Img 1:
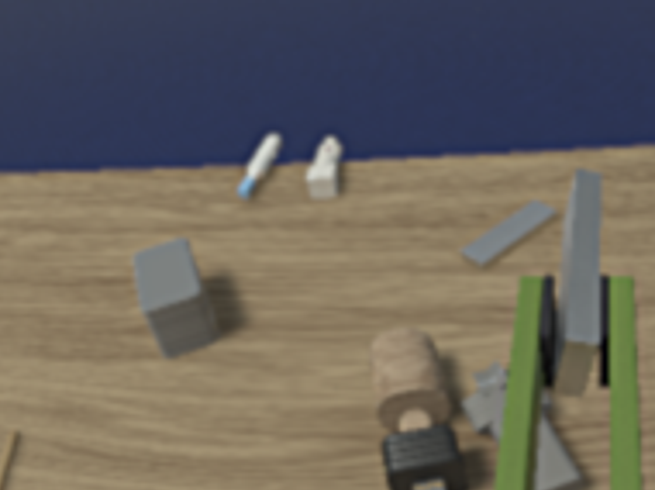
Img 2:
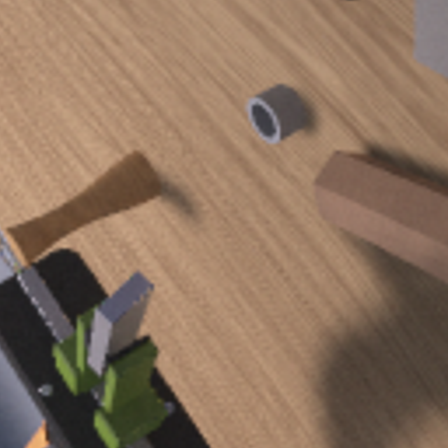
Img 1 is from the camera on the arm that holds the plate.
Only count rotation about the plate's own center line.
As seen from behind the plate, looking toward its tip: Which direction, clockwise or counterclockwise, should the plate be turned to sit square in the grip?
Counterclockwise
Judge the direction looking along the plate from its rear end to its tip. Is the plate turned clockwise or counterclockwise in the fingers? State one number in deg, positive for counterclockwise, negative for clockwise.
-12
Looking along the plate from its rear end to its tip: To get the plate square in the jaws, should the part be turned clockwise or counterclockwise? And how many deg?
Counterclockwise, 12°
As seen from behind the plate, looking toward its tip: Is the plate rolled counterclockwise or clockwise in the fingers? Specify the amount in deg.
Clockwise, 12°
